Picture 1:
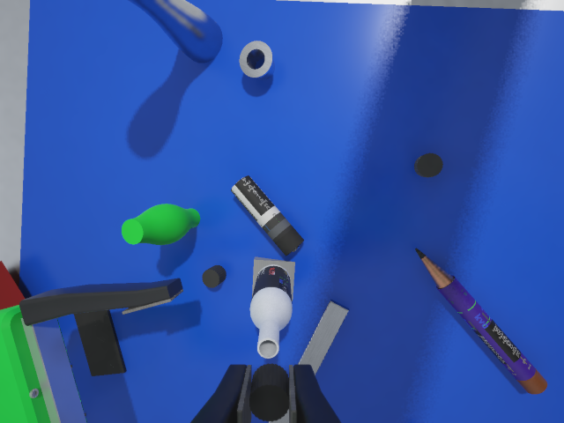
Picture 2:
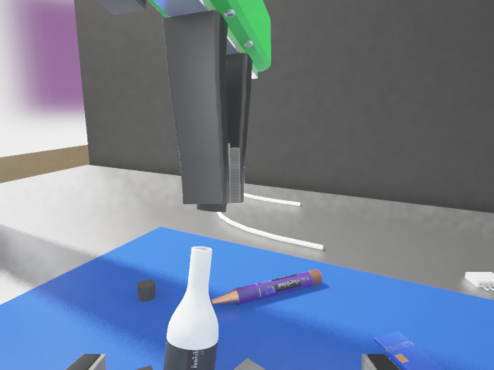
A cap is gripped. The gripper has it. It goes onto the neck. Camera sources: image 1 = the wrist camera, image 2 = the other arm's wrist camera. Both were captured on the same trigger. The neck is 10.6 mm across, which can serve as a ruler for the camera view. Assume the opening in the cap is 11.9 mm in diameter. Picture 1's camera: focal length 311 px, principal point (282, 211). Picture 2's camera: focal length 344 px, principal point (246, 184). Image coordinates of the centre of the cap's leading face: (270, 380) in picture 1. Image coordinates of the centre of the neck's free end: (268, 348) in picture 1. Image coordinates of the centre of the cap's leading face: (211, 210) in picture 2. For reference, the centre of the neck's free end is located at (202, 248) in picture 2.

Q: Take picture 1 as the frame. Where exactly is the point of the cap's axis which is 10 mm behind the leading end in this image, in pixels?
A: (269, 397)

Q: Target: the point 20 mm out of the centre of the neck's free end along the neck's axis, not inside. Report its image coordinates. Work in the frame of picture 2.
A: (206, 210)

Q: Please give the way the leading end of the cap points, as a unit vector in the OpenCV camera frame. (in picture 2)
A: [-0.11, 0.99, 0.00]

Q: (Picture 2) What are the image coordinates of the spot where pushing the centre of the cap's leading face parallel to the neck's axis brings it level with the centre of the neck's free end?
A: (207, 248)

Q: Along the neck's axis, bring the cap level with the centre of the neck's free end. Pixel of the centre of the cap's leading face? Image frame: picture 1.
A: (272, 352)

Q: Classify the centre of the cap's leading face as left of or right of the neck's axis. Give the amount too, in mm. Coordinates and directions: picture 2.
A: right, 2.7 mm

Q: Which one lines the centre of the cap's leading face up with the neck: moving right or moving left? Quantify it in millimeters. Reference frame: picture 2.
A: left, 2.7 mm

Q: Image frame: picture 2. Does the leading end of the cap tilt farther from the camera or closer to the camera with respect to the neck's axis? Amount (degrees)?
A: 0 degrees

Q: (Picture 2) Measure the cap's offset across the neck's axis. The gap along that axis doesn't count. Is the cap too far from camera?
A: Yes

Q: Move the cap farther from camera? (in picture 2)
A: No

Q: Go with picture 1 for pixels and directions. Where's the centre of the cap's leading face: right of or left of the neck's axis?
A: right
